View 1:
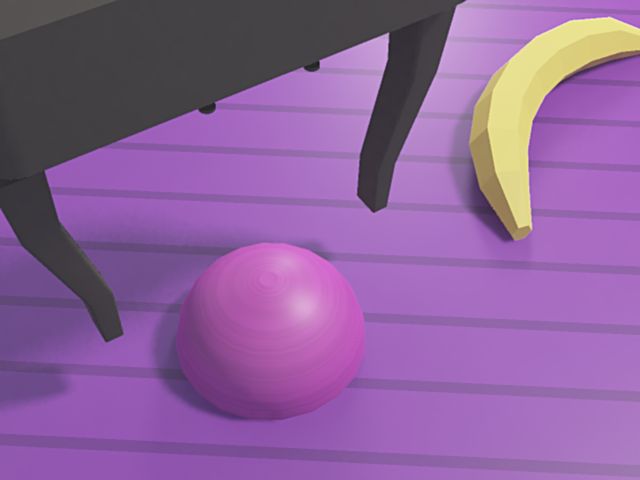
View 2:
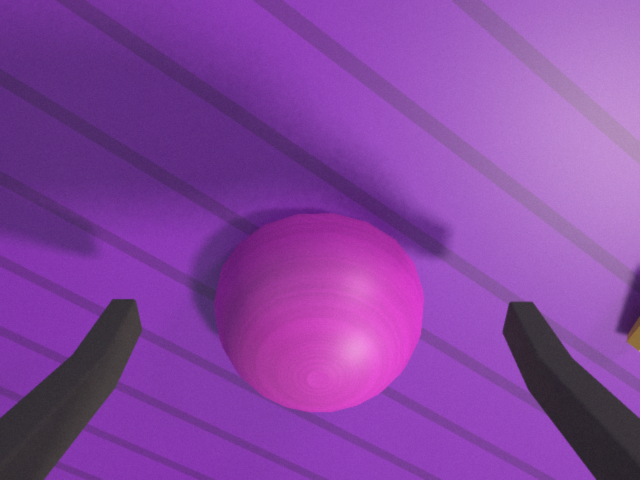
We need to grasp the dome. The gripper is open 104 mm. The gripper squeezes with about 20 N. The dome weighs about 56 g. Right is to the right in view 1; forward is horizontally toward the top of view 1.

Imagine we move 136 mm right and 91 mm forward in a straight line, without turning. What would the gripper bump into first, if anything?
The dome
